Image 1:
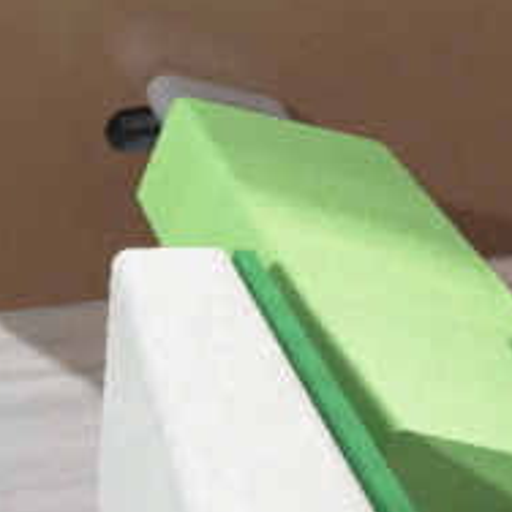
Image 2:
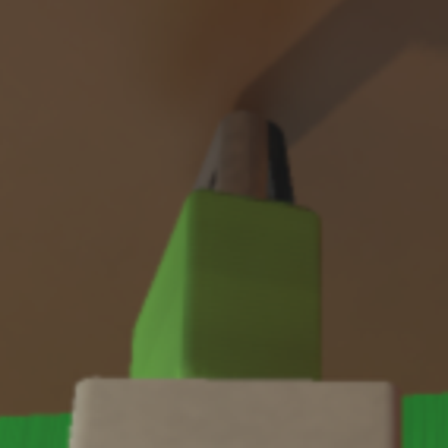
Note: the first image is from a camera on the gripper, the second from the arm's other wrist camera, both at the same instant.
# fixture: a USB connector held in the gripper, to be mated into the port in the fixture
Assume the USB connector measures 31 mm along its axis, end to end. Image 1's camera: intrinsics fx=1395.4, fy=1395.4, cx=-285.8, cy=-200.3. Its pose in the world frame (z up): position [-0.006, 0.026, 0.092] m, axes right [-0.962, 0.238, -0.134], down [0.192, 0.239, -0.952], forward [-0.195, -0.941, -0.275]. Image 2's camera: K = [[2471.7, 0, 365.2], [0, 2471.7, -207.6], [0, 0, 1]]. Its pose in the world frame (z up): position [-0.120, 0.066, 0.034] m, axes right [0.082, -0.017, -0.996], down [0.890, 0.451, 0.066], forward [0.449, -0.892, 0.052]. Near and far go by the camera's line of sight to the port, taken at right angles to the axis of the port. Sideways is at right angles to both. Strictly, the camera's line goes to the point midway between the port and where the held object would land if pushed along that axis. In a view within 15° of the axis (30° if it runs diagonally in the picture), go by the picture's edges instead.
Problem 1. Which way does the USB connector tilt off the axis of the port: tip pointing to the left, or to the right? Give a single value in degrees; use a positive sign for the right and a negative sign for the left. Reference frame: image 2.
-1

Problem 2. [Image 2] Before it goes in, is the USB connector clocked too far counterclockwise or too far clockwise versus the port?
clockwise

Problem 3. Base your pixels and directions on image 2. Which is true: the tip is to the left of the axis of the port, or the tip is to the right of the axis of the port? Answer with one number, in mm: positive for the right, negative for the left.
-2

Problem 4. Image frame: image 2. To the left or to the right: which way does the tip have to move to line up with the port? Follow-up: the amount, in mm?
right, 2 mm

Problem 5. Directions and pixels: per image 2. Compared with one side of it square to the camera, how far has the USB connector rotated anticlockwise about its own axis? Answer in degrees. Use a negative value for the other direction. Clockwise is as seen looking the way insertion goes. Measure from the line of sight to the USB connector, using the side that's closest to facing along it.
-14

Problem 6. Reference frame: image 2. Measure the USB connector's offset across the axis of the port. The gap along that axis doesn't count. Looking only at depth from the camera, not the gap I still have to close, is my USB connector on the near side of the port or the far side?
It's on the near side.

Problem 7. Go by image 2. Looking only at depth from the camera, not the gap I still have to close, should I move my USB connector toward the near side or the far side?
Toward the far side.
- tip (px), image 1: (213, 102)
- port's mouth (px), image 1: (180, 124)
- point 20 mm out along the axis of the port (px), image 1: (318, 346)
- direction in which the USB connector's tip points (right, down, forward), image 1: [0.00, -0.29, 0.96]
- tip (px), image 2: (228, 159)
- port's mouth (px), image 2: (261, 174)
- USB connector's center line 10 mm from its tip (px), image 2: (224, 317)
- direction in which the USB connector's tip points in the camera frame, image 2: [-0.02, -0.66, 0.76]
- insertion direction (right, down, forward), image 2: [0.00, -0.66, 0.75]
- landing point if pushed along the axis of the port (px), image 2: (229, 152)
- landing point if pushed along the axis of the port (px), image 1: (210, 98)

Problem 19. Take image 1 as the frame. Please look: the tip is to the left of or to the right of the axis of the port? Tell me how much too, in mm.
right, 2 mm

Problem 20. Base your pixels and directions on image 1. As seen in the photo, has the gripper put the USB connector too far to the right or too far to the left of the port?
It has put it too far to the right.

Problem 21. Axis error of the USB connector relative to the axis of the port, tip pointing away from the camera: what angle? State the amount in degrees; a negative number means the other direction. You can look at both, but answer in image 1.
-1
